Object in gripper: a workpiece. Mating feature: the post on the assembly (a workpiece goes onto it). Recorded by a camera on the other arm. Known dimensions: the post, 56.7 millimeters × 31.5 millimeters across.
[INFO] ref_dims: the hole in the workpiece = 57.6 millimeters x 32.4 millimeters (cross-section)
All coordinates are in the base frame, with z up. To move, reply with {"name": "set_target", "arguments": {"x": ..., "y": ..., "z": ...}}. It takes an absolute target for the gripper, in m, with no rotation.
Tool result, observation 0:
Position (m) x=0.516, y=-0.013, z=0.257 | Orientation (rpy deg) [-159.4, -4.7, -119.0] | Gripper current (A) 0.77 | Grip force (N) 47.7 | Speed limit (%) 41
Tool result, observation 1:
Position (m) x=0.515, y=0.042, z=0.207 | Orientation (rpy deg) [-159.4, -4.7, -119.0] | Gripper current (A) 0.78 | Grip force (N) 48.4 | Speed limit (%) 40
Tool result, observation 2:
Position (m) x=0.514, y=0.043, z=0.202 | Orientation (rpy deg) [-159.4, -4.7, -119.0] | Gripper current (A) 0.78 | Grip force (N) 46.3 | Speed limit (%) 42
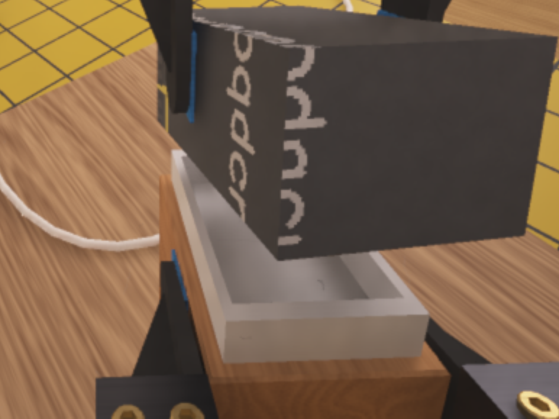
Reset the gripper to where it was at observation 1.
{"name": "set_target", "arguments": {"x": 0.515, "y": 0.042, "z": 0.207}}
